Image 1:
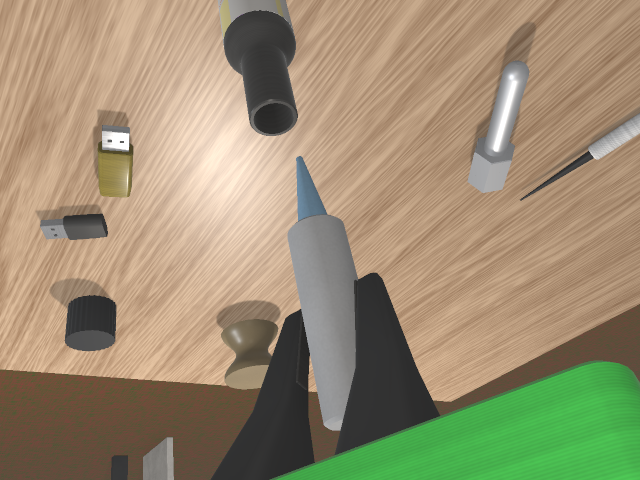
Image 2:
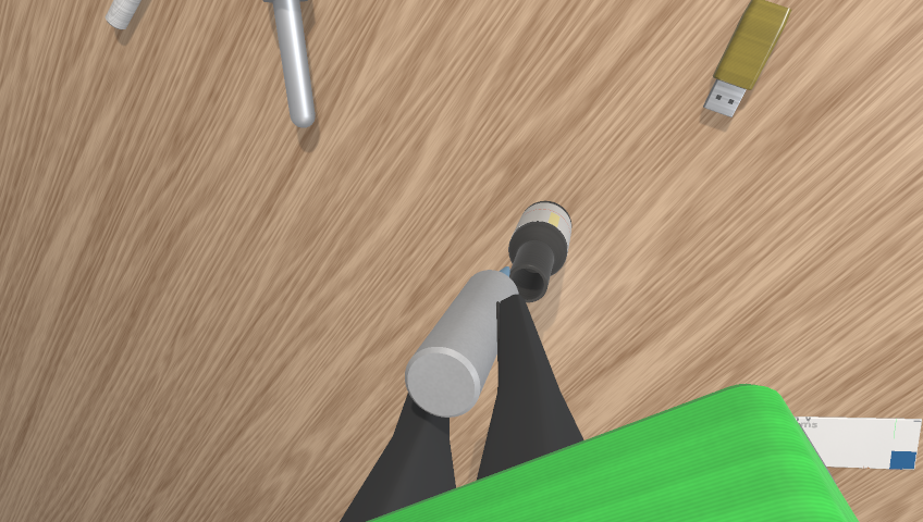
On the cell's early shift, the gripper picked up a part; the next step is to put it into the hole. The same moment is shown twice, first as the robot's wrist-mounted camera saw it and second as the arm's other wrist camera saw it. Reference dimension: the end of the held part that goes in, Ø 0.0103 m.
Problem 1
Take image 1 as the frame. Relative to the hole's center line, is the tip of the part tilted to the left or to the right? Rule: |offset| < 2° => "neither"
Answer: neither
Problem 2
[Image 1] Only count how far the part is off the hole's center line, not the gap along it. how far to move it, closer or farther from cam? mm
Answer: closer, 9.7 mm
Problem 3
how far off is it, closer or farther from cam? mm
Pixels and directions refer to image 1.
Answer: farther, 9.7 mm
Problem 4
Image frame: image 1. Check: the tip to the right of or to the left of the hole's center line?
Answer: right
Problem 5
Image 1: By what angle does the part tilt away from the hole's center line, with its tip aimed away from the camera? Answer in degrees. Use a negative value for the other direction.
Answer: -4
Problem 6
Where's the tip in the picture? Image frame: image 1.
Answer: (299, 158)
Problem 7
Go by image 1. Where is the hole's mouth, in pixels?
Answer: (273, 119)
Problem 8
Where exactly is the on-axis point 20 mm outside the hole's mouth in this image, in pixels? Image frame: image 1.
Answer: (282, 165)
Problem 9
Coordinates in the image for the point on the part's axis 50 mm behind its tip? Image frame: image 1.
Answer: (330, 297)
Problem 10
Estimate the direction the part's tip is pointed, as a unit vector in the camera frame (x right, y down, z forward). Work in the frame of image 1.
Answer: [-0.19, -0.84, 0.50]
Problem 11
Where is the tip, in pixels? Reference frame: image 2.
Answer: (507, 268)
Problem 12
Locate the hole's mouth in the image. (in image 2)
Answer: (526, 284)
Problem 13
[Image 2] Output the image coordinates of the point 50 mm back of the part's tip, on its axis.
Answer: (475, 324)
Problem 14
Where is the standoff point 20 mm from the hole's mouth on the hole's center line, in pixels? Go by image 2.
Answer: (519, 307)
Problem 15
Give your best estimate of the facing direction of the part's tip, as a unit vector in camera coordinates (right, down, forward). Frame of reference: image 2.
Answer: [0.25, -0.29, 0.93]
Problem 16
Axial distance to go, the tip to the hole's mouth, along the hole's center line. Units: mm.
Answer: 9.4 mm
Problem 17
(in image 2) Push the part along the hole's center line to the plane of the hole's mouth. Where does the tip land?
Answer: (511, 259)
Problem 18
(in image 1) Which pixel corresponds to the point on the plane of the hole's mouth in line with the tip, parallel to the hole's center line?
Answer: (294, 137)
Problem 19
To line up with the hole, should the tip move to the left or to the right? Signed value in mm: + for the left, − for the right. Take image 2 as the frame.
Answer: -8.6
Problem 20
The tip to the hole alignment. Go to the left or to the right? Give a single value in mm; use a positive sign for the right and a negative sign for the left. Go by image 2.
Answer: +8.6
